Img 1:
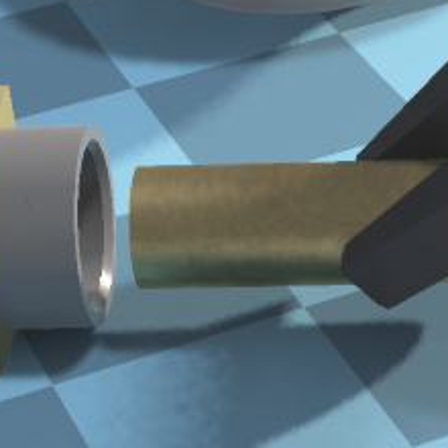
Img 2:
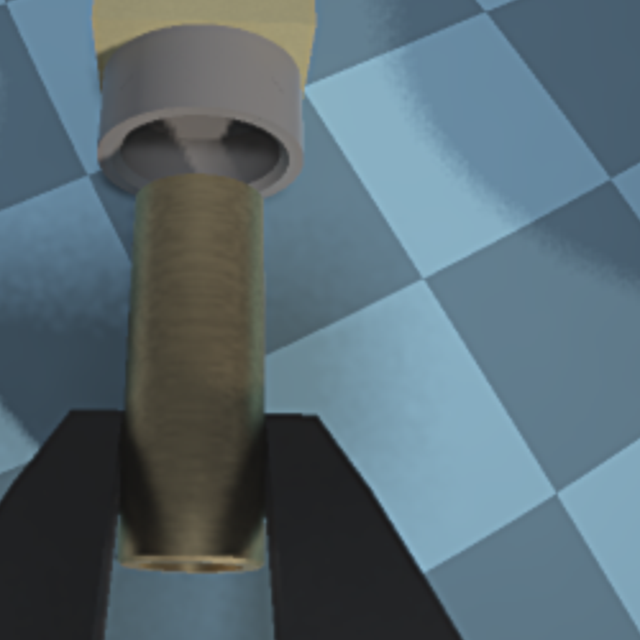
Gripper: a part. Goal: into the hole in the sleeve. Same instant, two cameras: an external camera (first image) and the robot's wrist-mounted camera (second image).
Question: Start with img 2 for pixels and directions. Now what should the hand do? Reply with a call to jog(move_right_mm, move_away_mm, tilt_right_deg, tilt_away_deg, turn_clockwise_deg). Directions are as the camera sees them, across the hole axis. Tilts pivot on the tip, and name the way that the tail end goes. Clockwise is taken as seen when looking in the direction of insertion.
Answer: jog(0.0, -0.6, 0, -1, 0)
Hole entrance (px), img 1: (96, 225)
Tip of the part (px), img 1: (140, 227)
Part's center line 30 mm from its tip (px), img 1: (341, 223)
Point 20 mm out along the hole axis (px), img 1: (229, 221)
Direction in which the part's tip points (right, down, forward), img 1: [-1.00, 0.02, 0.05]
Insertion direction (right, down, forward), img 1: [-1.00, 0.03, 0.05]
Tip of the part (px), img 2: (199, 203)
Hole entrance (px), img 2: (200, 161)
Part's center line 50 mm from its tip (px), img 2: (190, 557)
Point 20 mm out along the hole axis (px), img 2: (197, 289)
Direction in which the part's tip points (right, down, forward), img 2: [0.01, -0.85, 0.53]
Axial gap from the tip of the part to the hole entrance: 6.6 mm
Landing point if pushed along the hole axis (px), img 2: (200, 163)
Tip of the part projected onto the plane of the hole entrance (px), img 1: (96, 229)
